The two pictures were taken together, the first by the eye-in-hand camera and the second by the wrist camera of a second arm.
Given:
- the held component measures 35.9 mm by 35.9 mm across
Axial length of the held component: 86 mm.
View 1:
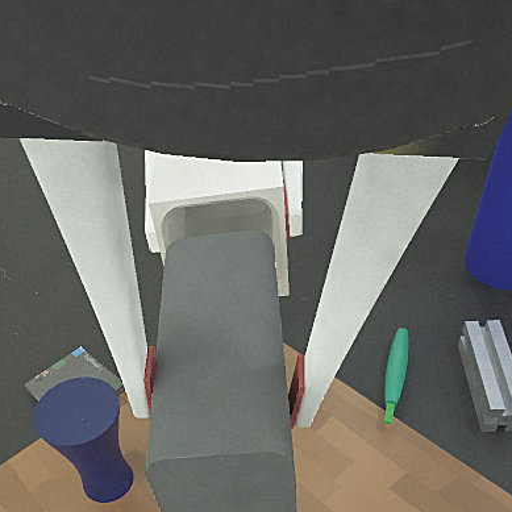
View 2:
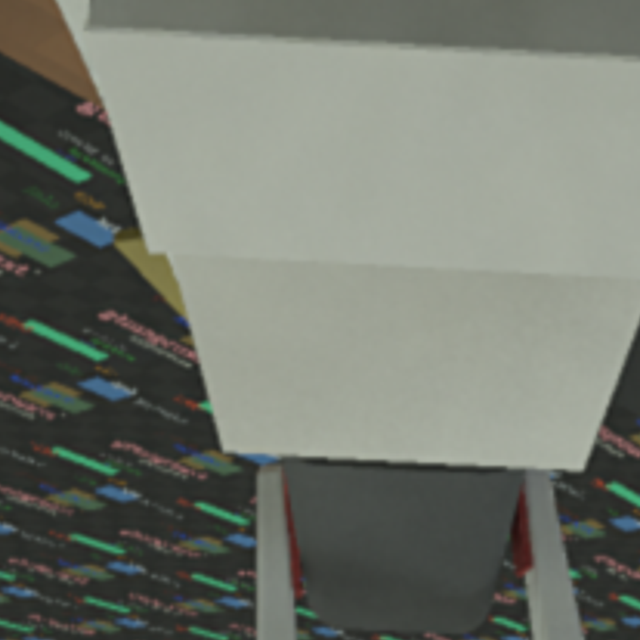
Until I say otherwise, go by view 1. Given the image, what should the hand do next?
It's lined up and straight, so push it straight in.

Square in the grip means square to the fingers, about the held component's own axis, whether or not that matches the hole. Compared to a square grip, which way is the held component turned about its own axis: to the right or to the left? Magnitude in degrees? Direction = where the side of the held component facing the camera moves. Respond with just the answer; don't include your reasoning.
9° left

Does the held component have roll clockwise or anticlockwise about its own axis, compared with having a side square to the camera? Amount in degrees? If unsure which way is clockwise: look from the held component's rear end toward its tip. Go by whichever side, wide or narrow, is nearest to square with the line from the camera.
7° anticlockwise
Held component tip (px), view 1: (223, 279)
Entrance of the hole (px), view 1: (223, 252)
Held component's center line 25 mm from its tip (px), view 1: (223, 329)
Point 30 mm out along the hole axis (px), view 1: (223, 308)
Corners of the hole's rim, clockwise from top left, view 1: (162, 213), (271, 199), (277, 288), (182, 298)
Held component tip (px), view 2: (409, 351)
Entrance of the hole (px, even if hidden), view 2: (411, 301)
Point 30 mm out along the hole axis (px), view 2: (406, 394)
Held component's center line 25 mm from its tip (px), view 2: (406, 421)
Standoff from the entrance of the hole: 15 mm
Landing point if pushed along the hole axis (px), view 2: (411, 302)
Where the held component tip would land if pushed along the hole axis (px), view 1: (223, 252)

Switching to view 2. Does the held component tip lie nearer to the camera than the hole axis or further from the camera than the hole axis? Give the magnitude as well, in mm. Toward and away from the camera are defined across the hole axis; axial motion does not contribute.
0 mm
